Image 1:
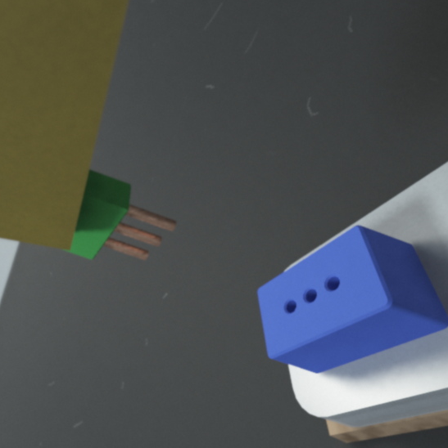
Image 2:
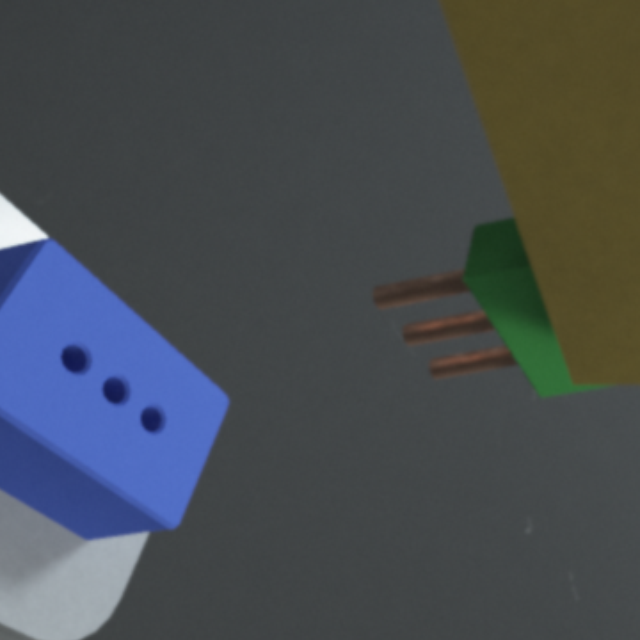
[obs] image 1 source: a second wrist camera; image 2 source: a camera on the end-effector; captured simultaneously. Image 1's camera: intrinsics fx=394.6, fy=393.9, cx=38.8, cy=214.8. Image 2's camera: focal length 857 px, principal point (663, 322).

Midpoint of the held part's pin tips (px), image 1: (159, 241)
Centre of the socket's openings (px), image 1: (309, 295)
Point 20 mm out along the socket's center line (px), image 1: (214, 261)
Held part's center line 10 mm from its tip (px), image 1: (108, 223)
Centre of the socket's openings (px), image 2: (116, 389)
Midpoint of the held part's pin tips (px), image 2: (408, 334)
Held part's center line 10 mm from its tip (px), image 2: (512, 315)
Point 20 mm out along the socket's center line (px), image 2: (297, 356)
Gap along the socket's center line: 31.3 mm
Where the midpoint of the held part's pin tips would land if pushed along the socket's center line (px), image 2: (115, 389)
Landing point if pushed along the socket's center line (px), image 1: (310, 294)
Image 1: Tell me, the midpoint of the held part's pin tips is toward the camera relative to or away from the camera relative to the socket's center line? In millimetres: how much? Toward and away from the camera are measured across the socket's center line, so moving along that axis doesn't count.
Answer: 0.1 mm toward
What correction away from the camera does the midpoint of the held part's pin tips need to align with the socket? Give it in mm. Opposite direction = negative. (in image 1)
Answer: 0.1
